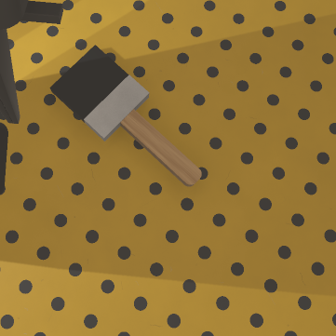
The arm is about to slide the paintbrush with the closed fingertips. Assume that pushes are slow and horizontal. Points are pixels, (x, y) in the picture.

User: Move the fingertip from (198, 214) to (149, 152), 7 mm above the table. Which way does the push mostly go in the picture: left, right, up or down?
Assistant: up

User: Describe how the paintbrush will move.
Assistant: It slides along with almost no turn.
